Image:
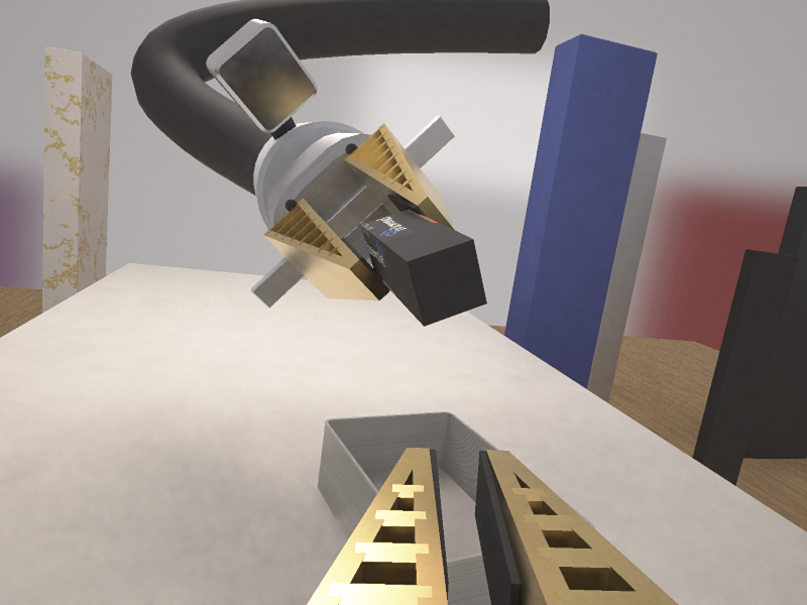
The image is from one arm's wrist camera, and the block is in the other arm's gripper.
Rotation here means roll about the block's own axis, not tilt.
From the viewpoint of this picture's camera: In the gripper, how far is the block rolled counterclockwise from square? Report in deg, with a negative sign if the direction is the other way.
-25

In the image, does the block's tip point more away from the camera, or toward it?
toward
